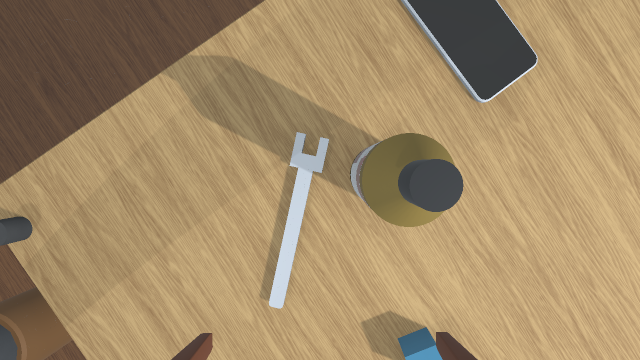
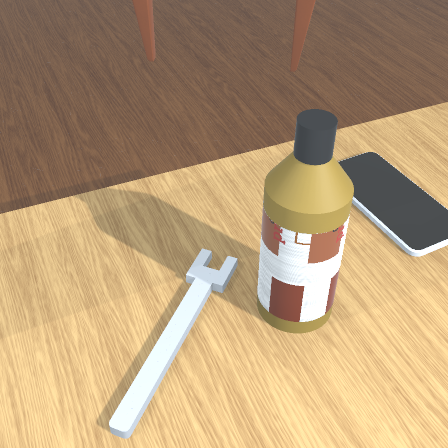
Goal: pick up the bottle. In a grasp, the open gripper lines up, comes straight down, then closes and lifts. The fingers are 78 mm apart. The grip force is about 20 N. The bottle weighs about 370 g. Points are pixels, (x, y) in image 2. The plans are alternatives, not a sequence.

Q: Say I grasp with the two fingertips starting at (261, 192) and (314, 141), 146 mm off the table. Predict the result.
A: It slips out of the fingers as they lift.

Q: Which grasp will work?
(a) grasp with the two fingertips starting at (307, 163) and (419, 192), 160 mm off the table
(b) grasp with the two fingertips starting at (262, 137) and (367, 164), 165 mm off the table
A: (b)

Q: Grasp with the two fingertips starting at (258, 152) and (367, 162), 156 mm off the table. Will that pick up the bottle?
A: Yes.

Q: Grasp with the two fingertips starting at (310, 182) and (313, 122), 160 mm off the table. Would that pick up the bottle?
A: Yes.

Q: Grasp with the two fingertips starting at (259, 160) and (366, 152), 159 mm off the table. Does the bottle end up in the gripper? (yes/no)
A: yes

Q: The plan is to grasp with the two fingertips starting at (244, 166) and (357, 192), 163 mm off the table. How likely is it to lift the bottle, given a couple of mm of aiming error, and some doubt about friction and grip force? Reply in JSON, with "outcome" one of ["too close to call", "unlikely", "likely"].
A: {"outcome": "unlikely"}

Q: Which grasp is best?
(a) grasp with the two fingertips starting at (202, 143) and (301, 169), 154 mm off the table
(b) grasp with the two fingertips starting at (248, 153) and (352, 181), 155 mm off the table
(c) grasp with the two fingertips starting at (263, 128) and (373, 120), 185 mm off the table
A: (c)

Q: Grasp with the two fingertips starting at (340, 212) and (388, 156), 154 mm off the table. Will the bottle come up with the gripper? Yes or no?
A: No

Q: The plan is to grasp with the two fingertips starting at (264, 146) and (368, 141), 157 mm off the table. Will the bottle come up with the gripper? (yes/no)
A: no

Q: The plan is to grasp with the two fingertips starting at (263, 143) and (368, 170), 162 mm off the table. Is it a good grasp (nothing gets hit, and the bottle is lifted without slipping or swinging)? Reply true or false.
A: true
